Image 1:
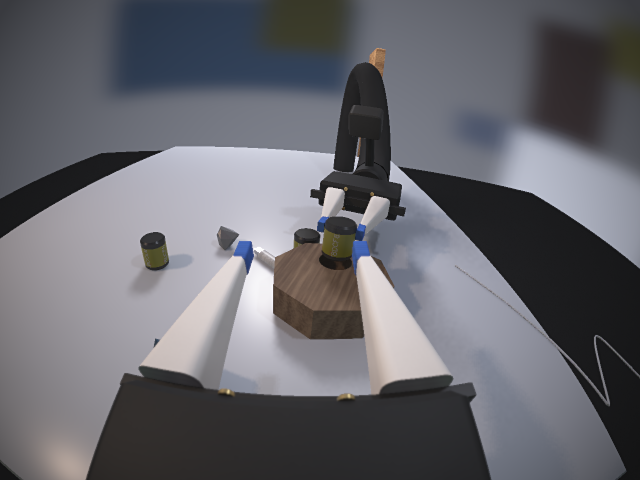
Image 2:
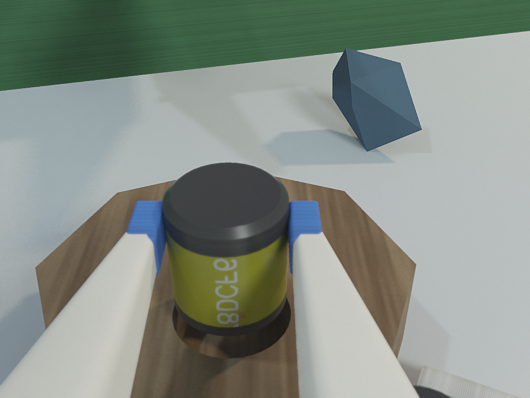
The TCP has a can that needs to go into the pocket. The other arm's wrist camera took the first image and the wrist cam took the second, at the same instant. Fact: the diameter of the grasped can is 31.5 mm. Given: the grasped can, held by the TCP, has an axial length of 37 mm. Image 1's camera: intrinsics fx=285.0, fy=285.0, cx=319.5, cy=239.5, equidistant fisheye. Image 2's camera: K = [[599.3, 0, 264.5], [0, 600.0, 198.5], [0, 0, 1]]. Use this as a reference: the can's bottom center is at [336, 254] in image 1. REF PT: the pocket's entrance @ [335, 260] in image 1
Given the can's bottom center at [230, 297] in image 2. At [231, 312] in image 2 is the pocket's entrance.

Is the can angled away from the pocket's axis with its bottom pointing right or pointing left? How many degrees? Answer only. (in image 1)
0 degrees
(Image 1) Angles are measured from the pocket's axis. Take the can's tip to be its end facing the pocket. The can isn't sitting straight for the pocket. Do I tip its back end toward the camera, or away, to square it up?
Toward
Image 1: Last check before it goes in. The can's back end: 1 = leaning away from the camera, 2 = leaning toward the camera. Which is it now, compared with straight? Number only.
1
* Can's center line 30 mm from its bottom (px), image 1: [340, 227]
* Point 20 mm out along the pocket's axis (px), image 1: [338, 243]
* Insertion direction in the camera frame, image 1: [-0.10, 0.88, 0.46]
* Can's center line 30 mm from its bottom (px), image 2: [226, 214]
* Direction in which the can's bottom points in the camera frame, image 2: [0.00, 0.80, 0.59]
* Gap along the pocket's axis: 6.7 mm
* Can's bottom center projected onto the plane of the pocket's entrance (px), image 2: [231, 314]
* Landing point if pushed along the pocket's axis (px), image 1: [335, 260]
